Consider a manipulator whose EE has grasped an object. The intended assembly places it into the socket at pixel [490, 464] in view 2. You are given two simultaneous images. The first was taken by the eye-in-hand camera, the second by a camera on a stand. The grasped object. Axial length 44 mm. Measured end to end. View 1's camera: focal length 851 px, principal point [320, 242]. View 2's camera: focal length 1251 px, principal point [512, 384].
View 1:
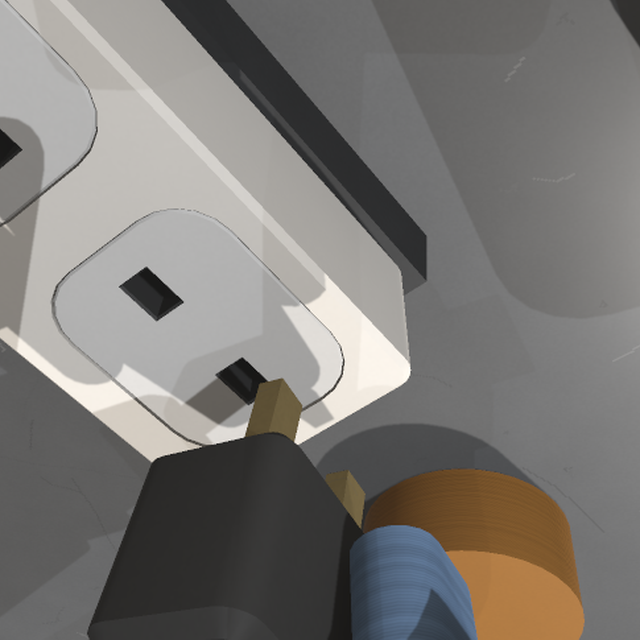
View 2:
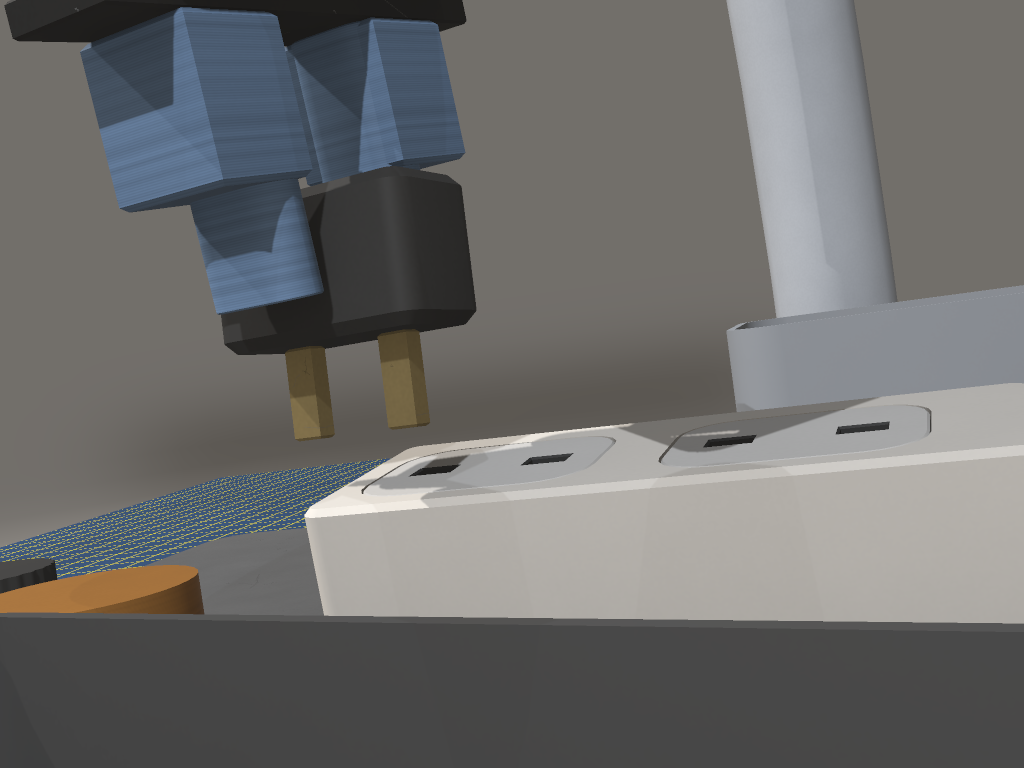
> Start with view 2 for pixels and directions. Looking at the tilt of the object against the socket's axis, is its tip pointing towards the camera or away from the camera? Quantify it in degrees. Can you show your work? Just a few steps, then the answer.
If it were straight, the object would be seen about 81° from end-on
It's seen about 90° from end-on
Its rear end leans 90 - 81 = 9° away from the camera, so its tip points towards the camera
Answer: Towards, 9°
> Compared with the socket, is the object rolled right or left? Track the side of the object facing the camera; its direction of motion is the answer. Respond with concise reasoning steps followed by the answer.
Across its tip, its midline runs from [302, 441] to [423, 425]
Matched to the socket, that would run from [293, 442] to [432, 425]
So it's rolled about 12° left
Answer: Left
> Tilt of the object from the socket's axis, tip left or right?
Left
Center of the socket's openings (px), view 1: [200, 339]
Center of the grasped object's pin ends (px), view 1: [315, 438]
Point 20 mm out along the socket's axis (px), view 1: [178, 427]
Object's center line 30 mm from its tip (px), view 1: [278, 621]
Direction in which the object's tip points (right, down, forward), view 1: [0.15, -0.60, 0.78]
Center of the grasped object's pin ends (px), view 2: [361, 433]
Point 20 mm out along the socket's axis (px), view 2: [471, 357]
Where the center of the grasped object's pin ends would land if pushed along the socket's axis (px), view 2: [371, 485]
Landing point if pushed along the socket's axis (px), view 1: [317, 397]
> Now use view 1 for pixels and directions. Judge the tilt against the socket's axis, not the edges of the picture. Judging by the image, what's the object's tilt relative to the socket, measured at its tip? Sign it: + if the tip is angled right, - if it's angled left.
6°
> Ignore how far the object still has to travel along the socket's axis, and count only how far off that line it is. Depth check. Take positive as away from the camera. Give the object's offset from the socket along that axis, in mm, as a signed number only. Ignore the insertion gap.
+8.9
